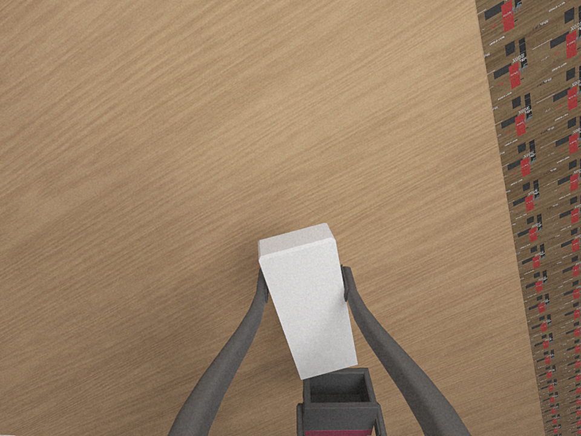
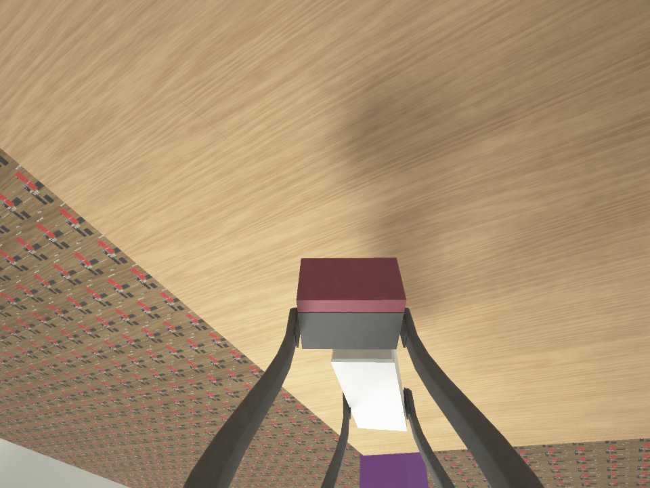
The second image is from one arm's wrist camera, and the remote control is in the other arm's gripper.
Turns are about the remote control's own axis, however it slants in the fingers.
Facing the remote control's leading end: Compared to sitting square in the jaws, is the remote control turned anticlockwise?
No
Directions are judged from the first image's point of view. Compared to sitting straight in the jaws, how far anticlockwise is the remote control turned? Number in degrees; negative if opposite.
+7
